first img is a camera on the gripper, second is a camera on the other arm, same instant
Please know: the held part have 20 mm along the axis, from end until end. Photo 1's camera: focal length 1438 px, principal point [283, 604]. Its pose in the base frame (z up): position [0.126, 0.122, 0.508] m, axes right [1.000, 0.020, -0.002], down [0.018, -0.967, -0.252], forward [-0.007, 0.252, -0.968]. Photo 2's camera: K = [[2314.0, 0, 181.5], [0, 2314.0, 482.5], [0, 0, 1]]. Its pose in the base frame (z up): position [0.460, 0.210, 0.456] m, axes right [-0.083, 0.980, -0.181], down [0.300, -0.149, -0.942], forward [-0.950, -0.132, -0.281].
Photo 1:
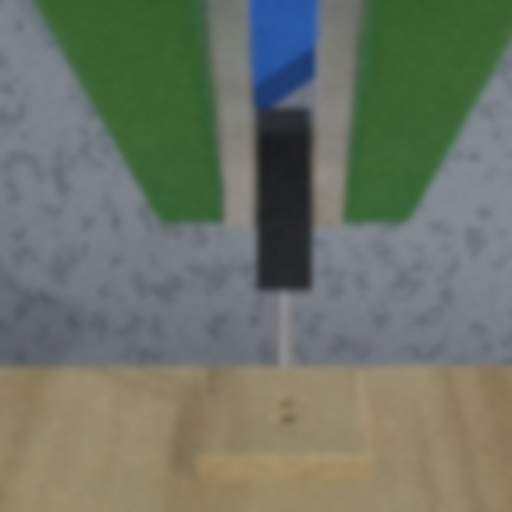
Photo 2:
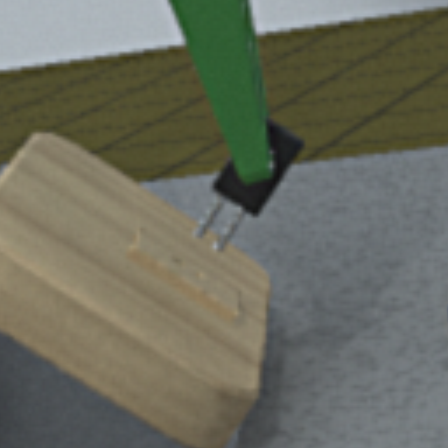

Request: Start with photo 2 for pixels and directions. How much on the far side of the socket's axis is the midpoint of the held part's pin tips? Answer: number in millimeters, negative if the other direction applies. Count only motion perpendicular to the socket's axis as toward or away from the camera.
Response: -0.1
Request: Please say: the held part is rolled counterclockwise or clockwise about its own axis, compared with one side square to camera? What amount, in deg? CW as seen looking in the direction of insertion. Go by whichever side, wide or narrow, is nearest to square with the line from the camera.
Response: Can't tell exactly from this view: somewhere between 37 deg clockwise and 12 deg counterclockwise. I'd look again from closer, or from another side.
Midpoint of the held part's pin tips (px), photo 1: [284, 358]
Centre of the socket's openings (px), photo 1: [283, 409]
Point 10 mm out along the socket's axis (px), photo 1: [283, 300]
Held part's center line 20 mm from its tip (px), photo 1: [283, 120]
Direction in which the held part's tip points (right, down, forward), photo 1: [0.01, 0.84, 0.54]
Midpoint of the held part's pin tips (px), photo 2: [207, 242]
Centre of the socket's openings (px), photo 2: [189, 268]
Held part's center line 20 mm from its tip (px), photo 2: [281, 128]
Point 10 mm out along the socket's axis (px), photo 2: [225, 212]
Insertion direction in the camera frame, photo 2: [-0.53, 0.80, 0.28]
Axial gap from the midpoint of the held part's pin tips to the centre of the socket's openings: 4.8 mm
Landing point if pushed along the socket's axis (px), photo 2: [190, 269]
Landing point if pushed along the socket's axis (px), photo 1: [285, 408]
